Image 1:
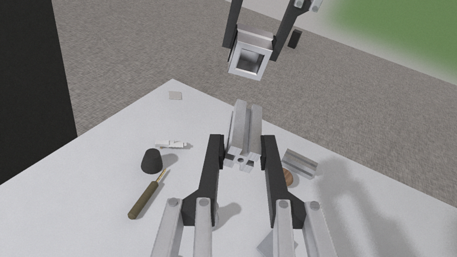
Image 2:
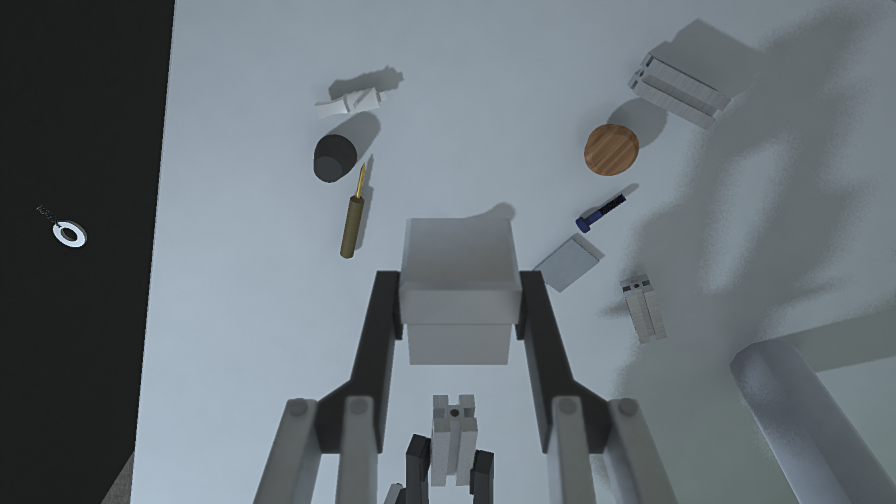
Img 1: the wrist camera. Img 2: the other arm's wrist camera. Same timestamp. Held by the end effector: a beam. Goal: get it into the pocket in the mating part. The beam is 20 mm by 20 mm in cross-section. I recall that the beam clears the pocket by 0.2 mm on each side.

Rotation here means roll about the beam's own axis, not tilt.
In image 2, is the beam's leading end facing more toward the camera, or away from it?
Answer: Toward
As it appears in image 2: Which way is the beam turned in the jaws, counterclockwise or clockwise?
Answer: Counterclockwise
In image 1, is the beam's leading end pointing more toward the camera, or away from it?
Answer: Away
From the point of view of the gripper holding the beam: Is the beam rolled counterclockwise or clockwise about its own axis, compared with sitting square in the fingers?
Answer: Clockwise
